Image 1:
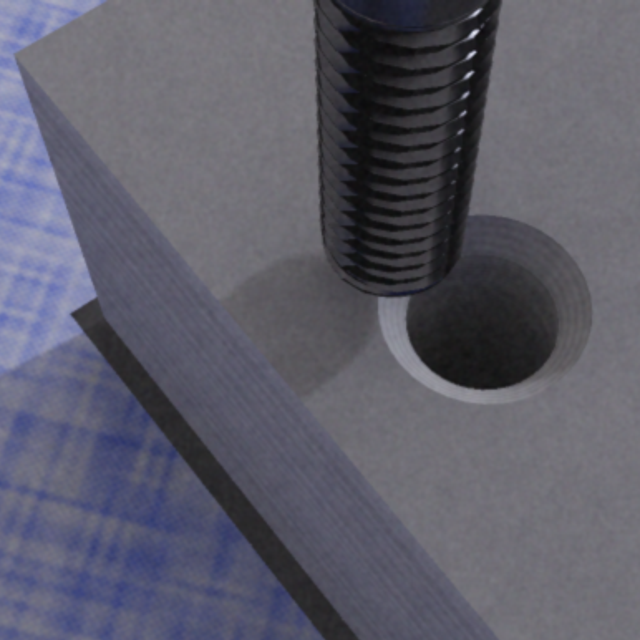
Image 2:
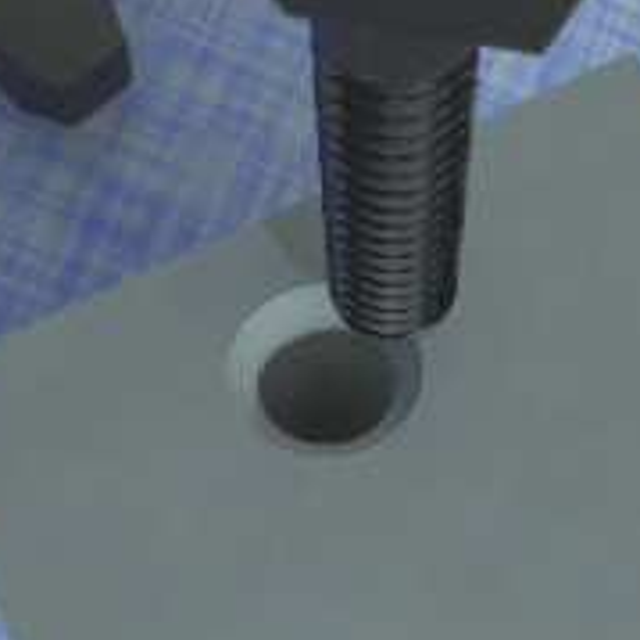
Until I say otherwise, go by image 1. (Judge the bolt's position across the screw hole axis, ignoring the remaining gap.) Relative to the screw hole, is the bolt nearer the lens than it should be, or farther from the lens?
Farther
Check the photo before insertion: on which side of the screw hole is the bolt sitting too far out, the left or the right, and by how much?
The left, 7.0 mm
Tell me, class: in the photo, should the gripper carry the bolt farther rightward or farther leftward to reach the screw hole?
It should carry it farther rightward.
